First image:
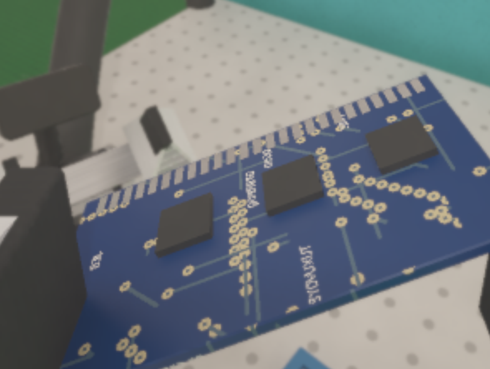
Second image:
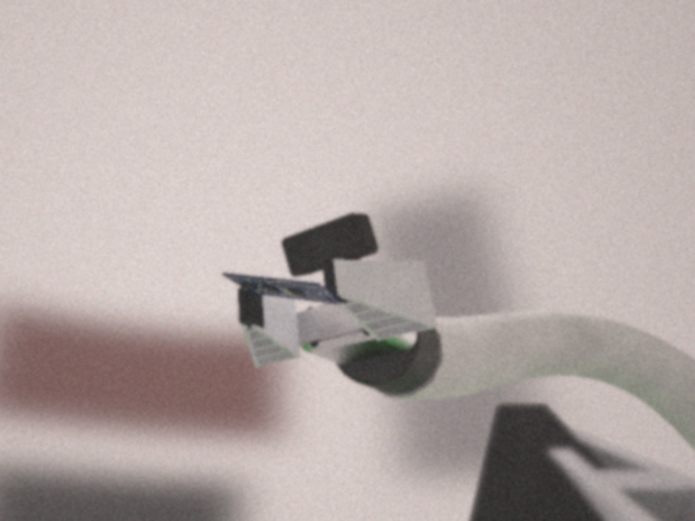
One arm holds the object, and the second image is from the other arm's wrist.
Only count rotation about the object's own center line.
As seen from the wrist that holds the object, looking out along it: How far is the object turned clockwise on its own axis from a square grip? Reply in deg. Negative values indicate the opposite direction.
-21

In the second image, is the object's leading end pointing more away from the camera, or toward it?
Toward

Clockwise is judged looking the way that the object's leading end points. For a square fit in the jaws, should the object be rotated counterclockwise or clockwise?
Clockwise

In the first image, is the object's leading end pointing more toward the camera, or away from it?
Away
